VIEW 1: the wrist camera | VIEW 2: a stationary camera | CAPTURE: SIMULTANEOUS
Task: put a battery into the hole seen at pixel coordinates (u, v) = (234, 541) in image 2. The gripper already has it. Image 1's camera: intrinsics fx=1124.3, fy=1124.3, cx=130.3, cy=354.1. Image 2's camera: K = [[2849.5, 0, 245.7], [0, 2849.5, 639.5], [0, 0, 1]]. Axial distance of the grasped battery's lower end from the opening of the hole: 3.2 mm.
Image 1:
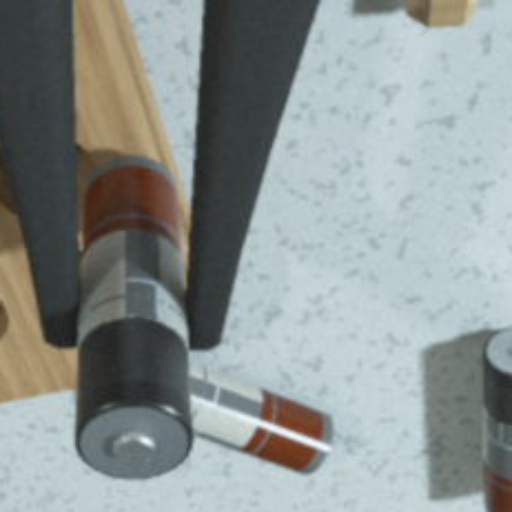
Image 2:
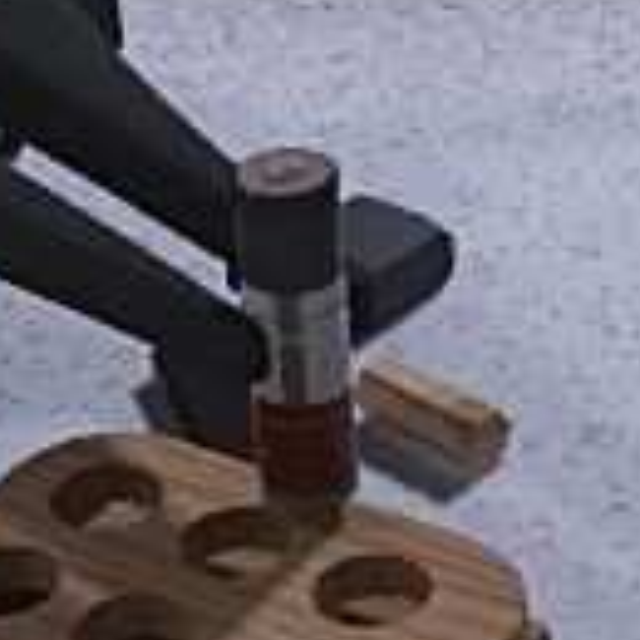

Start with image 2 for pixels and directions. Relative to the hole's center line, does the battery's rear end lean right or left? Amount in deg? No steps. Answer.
Right, 1 deg
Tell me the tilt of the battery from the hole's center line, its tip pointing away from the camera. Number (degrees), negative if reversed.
-1
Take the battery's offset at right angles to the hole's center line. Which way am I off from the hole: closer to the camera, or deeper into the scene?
Deeper into the scene.
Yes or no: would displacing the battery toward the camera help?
Yes
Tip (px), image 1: [131, 193]
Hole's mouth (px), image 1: [42, 178]
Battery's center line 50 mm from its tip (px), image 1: [133, 444]
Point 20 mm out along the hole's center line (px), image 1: [32, 262]
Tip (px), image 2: [310, 485]
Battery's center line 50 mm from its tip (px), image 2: [284, 170]
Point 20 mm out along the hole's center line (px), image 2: [220, 423]
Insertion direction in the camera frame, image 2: [0.10, 0.79, 0.61]
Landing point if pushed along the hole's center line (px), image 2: [312, 503]
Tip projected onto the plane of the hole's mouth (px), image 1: [131, 180]
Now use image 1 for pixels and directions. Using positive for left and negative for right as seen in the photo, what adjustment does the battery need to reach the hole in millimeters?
+13.6 mm
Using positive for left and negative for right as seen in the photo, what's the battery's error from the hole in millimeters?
-13.6 mm
